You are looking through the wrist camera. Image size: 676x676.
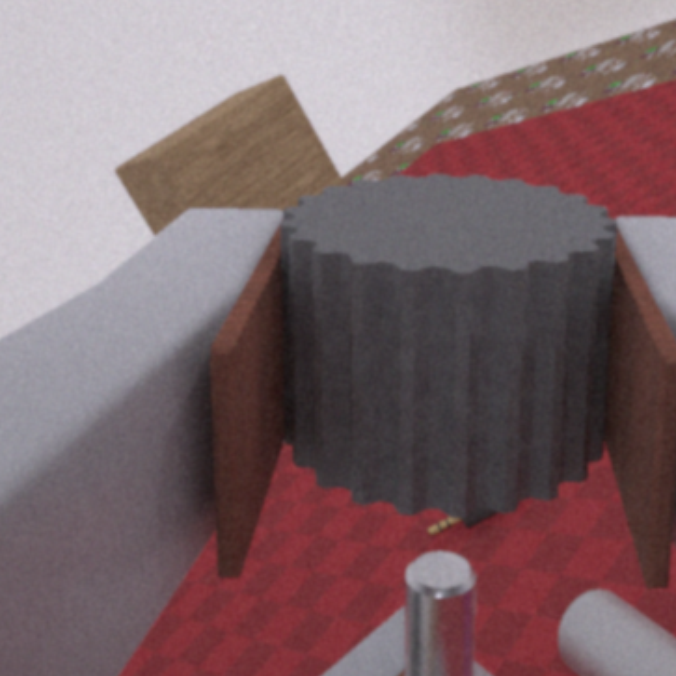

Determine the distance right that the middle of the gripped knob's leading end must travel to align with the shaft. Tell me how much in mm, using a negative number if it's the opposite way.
-0.1
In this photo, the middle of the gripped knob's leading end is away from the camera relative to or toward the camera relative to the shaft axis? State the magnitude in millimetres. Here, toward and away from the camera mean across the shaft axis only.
toward, 2.5 mm
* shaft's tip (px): (441, 569)
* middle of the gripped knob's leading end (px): (444, 426)
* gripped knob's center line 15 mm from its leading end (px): (447, 263)
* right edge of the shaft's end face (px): (470, 570)
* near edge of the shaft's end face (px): (440, 588)
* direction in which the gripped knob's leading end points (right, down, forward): [-0.02, 0.98, 0.21]
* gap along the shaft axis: 15.7 mm
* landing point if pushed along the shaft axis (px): (441, 586)
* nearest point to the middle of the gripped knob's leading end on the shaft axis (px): (443, 413)
